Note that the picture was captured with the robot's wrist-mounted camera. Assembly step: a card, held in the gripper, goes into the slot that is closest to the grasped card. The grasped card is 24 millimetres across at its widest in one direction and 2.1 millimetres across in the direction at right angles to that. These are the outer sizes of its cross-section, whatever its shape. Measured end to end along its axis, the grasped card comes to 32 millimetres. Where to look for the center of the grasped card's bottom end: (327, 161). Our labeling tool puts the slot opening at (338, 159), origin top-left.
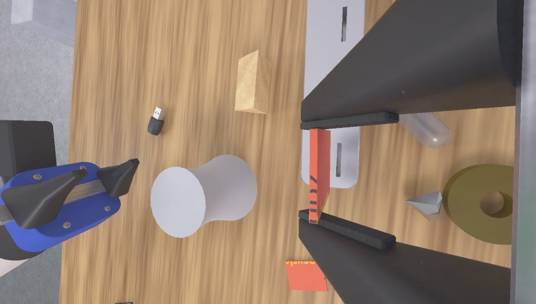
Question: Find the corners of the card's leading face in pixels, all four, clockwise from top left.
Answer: (325, 130), (330, 130), (329, 192), (324, 192)
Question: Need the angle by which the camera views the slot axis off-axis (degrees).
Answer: 4°
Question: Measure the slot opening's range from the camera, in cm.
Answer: 16.7 cm
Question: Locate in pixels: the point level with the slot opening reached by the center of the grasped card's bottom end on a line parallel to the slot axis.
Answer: (339, 157)
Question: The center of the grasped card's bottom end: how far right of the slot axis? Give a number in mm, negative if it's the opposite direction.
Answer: 0.2
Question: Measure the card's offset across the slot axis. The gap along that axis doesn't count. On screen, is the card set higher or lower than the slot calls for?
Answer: higher
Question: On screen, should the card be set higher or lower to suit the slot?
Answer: lower
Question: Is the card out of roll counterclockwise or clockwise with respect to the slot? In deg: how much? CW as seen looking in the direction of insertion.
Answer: counterclockwise, 1°
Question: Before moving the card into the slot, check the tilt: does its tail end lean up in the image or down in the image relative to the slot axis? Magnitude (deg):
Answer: down, 4°
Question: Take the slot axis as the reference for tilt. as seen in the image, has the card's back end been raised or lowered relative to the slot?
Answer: it's been lowered.
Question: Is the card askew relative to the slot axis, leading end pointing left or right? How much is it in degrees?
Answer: 0°
